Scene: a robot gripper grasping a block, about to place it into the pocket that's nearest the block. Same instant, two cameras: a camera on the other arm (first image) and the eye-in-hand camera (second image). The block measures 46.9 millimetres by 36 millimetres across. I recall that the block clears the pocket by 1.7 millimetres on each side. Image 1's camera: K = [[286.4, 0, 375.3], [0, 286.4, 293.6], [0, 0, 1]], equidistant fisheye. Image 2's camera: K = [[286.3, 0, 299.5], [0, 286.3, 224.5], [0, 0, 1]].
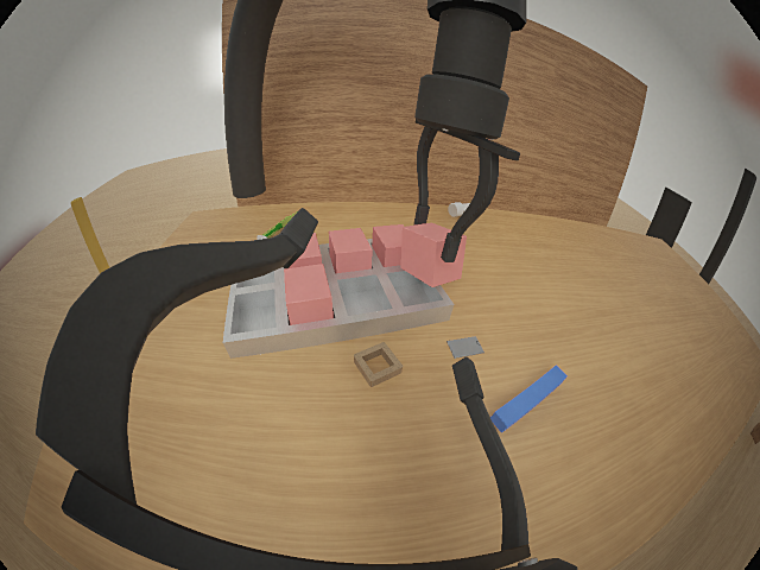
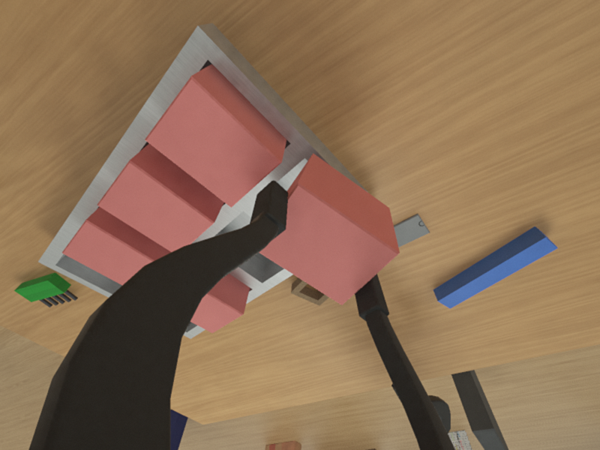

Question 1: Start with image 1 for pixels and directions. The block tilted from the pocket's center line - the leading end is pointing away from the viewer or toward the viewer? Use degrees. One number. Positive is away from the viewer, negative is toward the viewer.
-10

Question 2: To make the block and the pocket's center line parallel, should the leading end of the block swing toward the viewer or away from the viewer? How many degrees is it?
away, 10 degrees

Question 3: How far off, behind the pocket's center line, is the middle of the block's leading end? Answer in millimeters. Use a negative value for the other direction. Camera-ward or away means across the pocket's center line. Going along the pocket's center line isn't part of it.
8

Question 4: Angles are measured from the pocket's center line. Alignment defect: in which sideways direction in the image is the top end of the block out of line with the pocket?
Left

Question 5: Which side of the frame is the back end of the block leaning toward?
Left

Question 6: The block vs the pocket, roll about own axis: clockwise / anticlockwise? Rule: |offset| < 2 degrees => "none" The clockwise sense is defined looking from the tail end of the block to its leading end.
anticlockwise

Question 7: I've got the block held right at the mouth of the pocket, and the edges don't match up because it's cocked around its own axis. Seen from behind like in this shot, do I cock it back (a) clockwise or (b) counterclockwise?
a

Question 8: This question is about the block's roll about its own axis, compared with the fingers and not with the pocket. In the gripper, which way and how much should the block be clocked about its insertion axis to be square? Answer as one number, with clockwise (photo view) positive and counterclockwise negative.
14°

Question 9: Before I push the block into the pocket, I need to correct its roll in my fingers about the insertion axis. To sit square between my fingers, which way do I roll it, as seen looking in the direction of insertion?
Clockwise

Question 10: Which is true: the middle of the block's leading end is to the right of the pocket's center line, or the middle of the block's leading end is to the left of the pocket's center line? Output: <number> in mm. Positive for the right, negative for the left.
13

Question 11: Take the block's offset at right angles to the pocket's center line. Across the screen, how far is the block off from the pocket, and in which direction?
13 mm to the right
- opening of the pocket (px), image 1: (414,286)
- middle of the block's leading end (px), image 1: (430,273)
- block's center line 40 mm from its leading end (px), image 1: (433,233)
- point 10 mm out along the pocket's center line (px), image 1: (415,277)
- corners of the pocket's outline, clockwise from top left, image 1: (386,273), (422,268), (443,299), (404,306)
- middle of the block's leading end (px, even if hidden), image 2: (330,206)
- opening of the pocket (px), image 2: (309,209)
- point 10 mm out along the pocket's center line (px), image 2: (309,219)
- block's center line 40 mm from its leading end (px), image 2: (322,248)
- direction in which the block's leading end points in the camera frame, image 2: [0.17, -0.47, 0.86]
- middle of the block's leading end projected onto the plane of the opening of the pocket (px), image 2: (329,194)
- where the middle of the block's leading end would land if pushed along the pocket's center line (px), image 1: (428,283)
